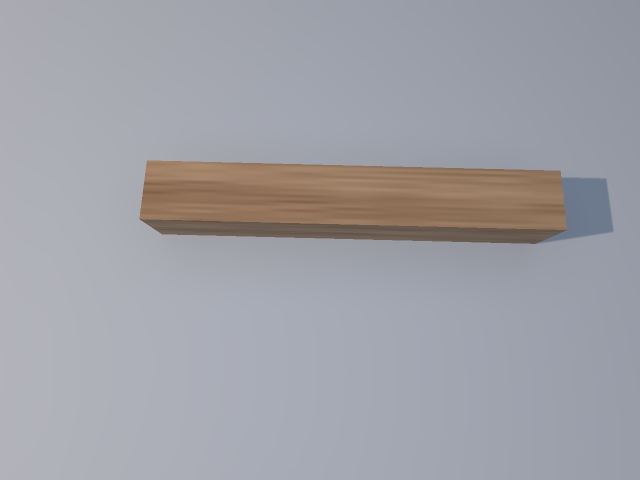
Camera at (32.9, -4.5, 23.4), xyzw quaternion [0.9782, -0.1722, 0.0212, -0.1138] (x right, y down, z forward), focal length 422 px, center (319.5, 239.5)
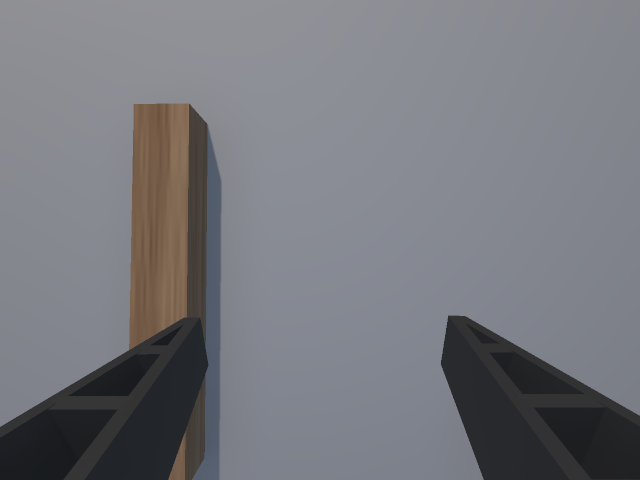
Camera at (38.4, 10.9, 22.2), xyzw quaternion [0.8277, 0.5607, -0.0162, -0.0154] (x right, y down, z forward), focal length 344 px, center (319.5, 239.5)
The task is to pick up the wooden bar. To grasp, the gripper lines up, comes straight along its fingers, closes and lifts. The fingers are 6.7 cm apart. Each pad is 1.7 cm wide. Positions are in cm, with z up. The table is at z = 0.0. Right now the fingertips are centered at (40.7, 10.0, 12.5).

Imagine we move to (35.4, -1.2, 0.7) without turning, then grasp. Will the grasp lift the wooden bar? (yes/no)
no

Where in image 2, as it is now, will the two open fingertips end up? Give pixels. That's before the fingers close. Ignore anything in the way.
(73, 282) and (179, 281)

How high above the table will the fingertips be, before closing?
0.7 cm
